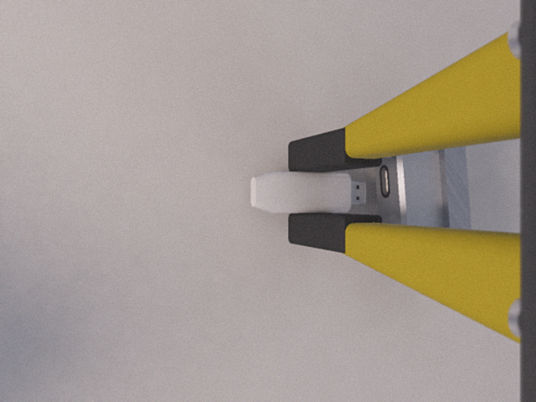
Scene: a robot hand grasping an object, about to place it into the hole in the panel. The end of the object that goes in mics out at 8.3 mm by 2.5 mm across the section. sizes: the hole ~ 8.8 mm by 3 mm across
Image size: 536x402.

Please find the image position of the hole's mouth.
(384, 181)
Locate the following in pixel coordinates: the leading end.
(364, 192)
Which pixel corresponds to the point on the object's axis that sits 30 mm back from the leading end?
(282, 192)
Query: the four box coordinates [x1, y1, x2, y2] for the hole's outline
[381, 168, 388, 194]
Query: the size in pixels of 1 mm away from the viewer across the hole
1.8
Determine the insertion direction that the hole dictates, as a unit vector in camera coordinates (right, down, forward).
[0.94, -0.07, 0.33]
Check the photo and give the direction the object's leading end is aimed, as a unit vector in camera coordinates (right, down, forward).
[0.93, 0.00, 0.36]
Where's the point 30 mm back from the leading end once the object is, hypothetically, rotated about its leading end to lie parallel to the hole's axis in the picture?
(281, 198)
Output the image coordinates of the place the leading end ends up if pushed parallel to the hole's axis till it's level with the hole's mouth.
(377, 191)
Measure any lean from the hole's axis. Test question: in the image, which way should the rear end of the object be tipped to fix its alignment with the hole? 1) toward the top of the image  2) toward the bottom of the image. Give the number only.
2
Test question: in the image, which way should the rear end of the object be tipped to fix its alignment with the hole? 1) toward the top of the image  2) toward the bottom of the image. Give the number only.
2
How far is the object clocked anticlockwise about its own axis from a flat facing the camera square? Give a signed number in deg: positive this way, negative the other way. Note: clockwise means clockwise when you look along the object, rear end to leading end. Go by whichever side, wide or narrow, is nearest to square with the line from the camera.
1.2
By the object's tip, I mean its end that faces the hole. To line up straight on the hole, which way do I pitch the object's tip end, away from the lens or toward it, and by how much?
Toward the lens, 1.7°
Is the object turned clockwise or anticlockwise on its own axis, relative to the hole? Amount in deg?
Clockwise, 1.7°
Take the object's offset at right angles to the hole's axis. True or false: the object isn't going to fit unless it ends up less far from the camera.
True
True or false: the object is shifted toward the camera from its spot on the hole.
False
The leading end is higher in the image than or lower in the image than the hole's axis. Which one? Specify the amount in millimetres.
Lower, 3.3 mm
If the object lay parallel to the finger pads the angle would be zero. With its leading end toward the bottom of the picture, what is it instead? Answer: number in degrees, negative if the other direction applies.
0.0
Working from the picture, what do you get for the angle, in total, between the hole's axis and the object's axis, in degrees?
4.2°
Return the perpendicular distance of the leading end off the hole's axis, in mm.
5.9 mm
